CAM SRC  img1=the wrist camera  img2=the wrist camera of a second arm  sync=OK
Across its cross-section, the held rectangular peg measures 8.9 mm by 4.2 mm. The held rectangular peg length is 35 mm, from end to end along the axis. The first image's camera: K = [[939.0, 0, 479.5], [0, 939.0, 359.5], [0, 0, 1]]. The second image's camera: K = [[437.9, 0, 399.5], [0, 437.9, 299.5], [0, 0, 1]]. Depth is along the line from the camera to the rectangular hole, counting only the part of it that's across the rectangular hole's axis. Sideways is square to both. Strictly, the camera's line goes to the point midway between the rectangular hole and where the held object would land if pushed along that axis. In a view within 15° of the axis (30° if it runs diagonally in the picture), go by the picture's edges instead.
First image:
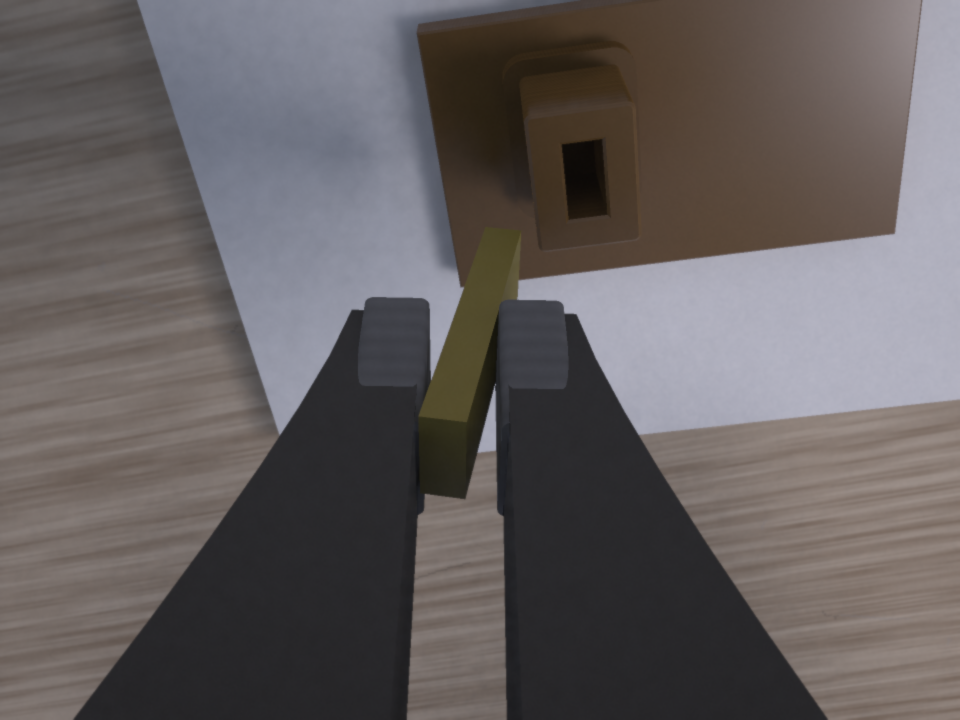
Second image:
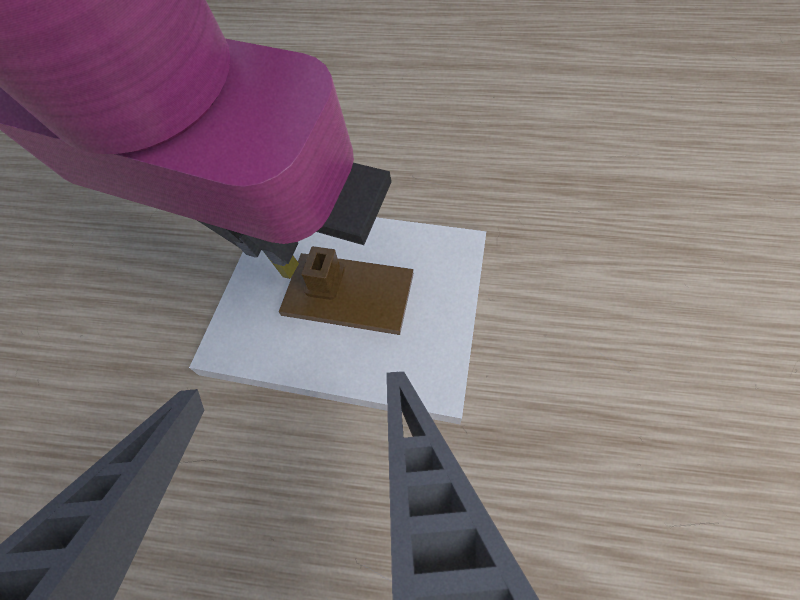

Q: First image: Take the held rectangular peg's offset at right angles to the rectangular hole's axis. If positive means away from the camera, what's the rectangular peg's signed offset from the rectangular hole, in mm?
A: +8 mm
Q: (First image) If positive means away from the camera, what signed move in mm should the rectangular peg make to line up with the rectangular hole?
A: -8 mm
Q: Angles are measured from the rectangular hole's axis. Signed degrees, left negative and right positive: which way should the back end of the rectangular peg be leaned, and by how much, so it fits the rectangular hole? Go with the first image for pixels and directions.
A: +10°
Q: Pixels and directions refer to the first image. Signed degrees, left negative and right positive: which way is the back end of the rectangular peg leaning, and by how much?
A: -10°
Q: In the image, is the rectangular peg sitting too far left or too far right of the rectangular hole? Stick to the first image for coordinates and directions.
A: Left
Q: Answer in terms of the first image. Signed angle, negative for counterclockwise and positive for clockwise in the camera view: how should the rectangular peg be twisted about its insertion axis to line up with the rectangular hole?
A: -9°
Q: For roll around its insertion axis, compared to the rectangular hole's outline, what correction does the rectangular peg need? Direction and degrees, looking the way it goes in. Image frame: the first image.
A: Counterclockwise 9°
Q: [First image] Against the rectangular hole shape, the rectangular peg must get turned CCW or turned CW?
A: CCW
